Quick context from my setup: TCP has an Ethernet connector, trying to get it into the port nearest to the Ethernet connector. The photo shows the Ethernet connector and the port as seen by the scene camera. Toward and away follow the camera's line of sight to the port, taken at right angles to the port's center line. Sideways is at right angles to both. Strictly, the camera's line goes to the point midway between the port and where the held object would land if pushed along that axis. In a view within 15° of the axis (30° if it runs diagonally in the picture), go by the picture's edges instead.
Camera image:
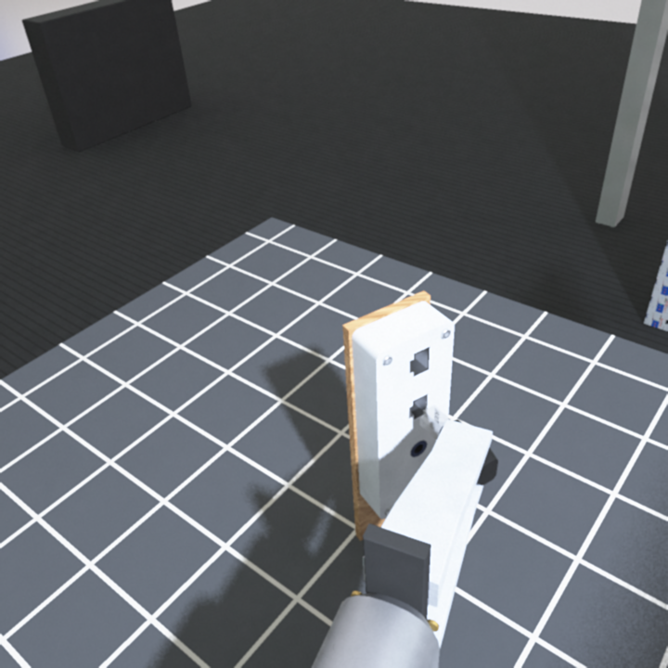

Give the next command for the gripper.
It's lined up and straight, so push it straight in.
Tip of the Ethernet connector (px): [428, 415]
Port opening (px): [420, 407]
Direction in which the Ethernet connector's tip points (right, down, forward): [-0.52, -0.50, 0.69]
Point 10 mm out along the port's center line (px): [432, 419]
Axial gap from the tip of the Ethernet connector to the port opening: 6.9 mm
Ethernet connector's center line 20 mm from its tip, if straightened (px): [455, 440]
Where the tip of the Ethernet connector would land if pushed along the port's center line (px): [419, 407]
